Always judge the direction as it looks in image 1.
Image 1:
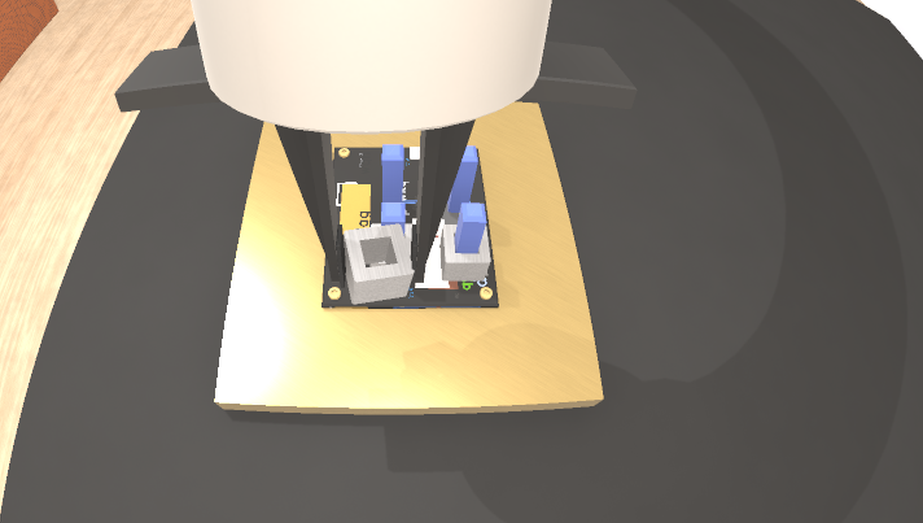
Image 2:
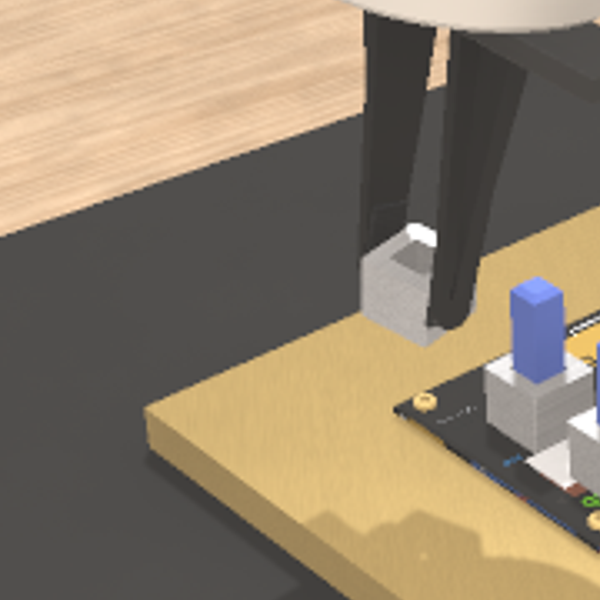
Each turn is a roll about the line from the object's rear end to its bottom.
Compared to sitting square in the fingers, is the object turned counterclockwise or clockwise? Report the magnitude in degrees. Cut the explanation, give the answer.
counterclockwise, 12.9 degrees
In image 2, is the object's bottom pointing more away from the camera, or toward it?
away
